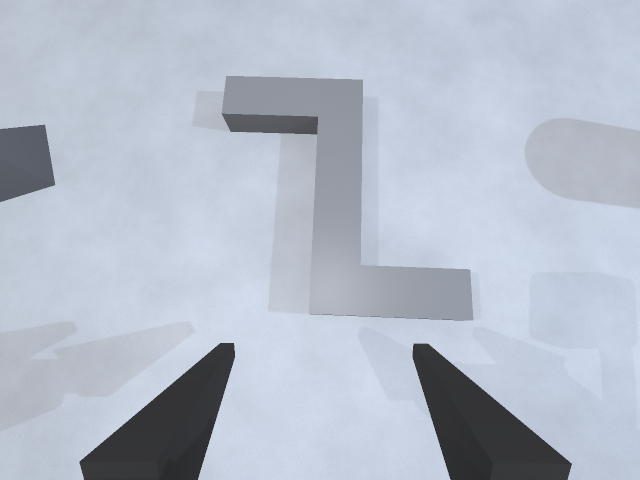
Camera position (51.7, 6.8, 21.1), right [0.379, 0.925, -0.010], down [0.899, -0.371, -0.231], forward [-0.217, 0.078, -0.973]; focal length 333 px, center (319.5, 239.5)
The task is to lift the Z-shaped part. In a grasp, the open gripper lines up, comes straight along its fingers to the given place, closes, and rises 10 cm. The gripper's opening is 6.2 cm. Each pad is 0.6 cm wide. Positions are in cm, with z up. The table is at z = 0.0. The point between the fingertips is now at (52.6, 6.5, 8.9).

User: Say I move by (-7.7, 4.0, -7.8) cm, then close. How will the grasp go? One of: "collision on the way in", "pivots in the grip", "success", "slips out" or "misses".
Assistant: success

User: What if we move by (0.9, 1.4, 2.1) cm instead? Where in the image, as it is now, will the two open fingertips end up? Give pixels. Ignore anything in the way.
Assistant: (274, 367) and (492, 367)

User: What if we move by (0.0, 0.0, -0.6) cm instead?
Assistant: (238, 347) and (408, 348)

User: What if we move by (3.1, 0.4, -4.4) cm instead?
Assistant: (289, 403) and (425, 404)

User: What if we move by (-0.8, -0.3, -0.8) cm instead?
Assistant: (224, 329) and (389, 329)
